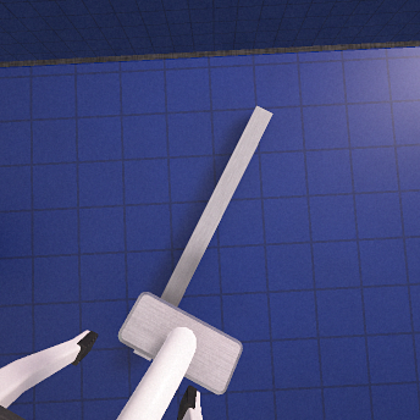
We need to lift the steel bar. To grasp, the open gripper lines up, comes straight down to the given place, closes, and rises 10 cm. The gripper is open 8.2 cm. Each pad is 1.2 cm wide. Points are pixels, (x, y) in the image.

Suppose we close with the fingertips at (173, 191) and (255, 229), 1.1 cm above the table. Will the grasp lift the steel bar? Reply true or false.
true
